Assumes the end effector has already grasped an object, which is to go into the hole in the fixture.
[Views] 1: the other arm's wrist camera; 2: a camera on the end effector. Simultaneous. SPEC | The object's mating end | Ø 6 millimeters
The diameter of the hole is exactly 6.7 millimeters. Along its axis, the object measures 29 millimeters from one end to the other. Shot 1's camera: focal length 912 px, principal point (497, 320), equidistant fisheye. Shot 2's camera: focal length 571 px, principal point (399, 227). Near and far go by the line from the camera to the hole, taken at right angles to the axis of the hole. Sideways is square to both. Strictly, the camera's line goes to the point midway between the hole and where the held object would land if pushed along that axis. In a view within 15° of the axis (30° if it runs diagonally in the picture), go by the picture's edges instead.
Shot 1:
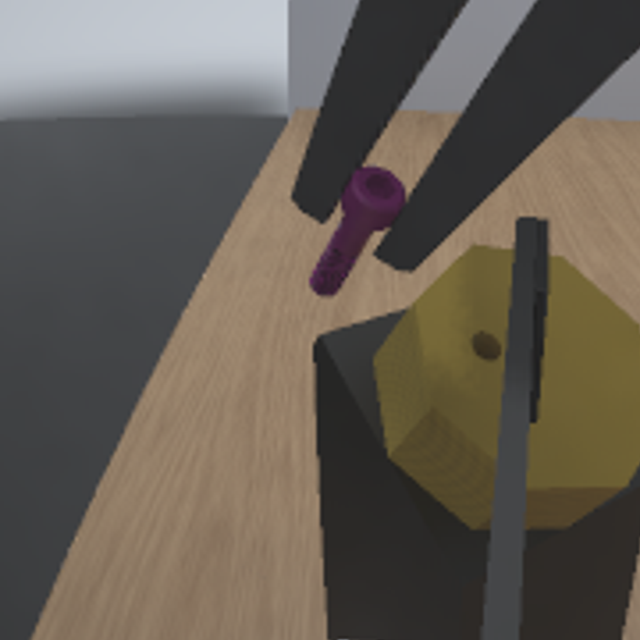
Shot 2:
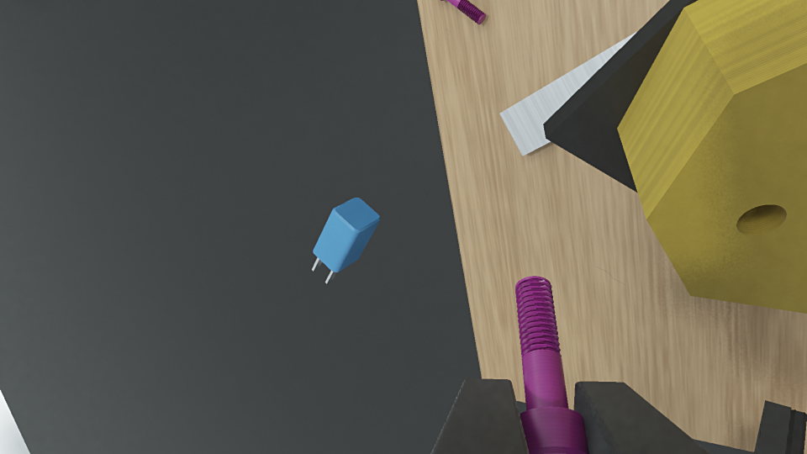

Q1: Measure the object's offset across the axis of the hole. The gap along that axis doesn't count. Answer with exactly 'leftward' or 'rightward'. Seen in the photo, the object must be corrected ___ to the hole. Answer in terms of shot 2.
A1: rightward
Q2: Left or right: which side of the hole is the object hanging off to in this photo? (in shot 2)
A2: left
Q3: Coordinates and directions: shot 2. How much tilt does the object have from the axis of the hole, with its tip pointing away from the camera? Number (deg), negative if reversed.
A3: -1.4
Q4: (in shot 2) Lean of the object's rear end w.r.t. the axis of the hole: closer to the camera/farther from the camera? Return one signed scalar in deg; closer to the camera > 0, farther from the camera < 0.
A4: -1.4
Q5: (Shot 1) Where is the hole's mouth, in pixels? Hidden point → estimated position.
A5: (486, 346)
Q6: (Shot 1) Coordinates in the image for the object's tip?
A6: (324, 284)
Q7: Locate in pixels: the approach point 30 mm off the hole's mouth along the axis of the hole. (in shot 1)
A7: (564, 258)
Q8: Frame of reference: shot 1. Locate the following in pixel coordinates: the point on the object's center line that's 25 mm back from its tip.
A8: (372, 200)
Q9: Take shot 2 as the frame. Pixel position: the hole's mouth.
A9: (761, 220)
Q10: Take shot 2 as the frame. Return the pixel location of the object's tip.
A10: (532, 285)
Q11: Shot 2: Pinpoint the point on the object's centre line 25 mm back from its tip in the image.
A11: (550, 435)
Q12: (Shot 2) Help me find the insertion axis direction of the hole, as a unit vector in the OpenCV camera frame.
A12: [0.06, -0.73, 0.68]
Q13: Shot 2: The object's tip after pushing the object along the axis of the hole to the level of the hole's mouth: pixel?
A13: (530, 267)
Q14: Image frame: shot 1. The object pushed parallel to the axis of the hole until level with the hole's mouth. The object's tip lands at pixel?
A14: (317, 296)
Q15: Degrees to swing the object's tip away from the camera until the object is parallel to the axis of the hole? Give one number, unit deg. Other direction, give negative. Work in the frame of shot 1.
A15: -1.4
